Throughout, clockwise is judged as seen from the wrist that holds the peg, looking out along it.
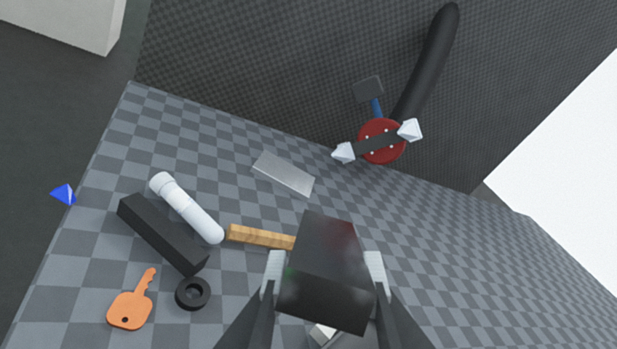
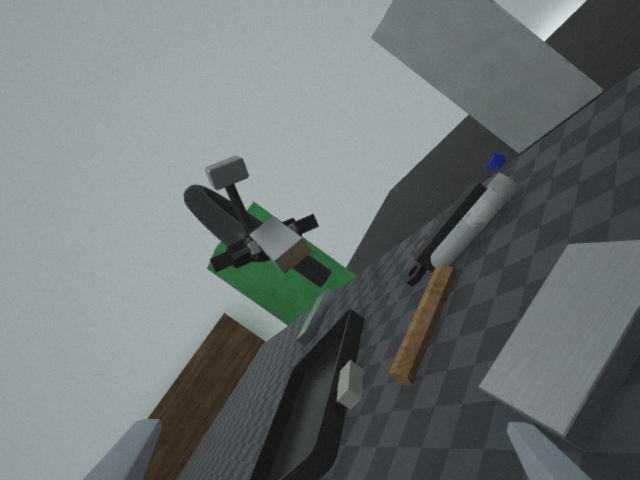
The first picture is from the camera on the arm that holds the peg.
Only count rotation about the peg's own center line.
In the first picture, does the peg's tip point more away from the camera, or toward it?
away
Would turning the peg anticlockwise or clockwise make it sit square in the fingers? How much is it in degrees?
anticlockwise, 16.5°
